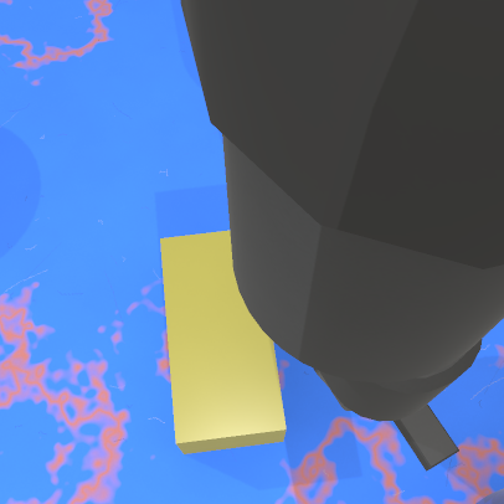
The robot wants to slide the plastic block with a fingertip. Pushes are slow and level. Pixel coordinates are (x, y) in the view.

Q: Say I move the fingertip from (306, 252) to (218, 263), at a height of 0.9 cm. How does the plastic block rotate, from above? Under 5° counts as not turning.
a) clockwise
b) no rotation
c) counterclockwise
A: c
